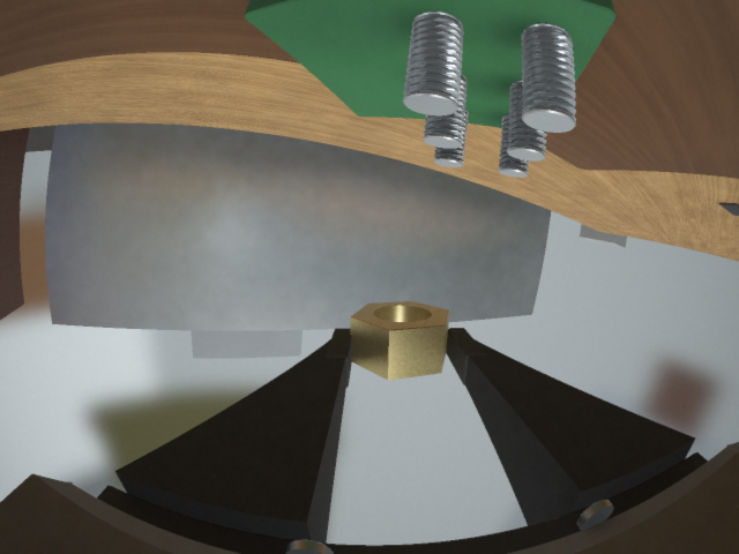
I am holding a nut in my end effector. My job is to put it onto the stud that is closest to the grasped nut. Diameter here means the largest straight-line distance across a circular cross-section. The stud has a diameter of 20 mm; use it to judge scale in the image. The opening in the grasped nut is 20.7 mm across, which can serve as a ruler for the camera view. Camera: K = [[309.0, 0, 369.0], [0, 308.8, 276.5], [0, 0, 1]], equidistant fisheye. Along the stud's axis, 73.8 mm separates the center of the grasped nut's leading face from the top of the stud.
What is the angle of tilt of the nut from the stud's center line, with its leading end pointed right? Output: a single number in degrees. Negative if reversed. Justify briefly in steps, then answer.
Leading end at [402, 313]
10 mm back along its center line: [401, 339]
If it were straight, that would be at [398, 339]
The difference has a component of 3.5 px right
At about 2.76 px/mm, that's 3.5 / 2.76 = 1.3 mm
Its tail end leans asin(1.3 / 10) = 7° that way, so its leading end points left
Final answer: -7
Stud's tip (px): [430, 106]
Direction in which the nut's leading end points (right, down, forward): [0.00, -0.99, -0.17]
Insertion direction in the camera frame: [0.13, -0.98, -0.18]
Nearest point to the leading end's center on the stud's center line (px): [402, 313]
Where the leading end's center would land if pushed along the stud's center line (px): [430, 106]
